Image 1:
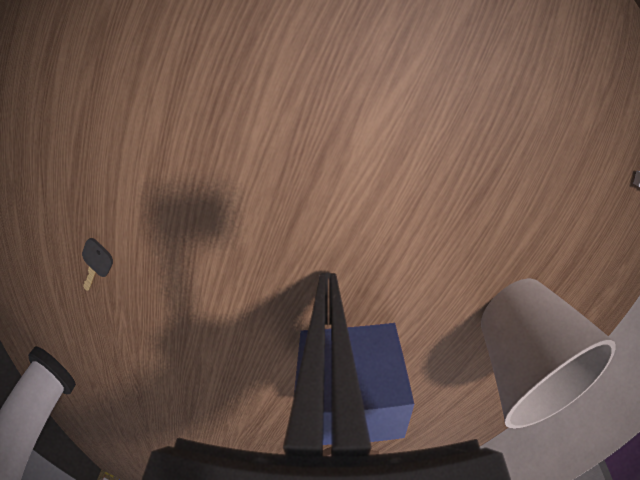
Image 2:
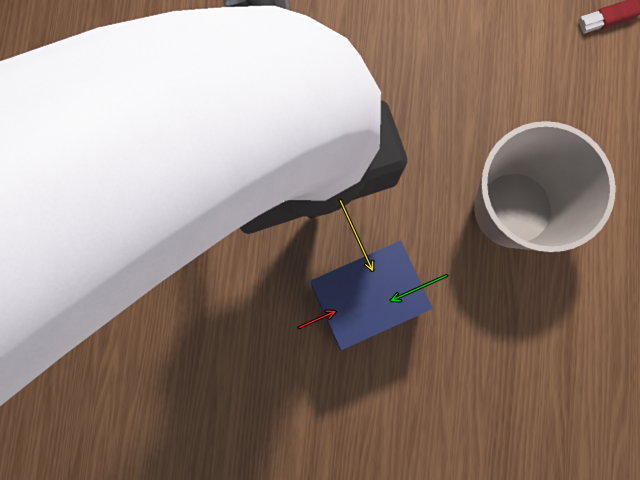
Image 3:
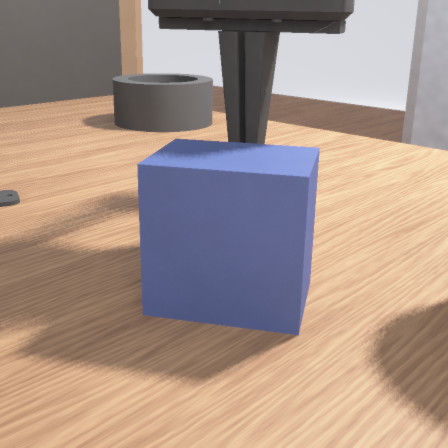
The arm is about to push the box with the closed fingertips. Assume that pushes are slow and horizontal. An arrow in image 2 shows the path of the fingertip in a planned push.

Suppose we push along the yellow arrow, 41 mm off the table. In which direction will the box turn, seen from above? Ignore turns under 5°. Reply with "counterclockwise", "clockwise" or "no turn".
clockwise
